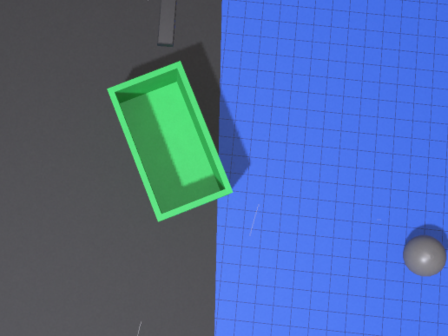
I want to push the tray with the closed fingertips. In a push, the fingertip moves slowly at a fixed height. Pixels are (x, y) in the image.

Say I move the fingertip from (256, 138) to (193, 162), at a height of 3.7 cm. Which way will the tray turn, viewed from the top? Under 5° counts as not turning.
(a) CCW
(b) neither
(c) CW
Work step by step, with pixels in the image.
In the image, it goes mostly left.
The center of mass is at (169, 144).
The push's line passes below the center of mass.
Pushing left, below the center of mass, turns it clockwise.
Answer: c
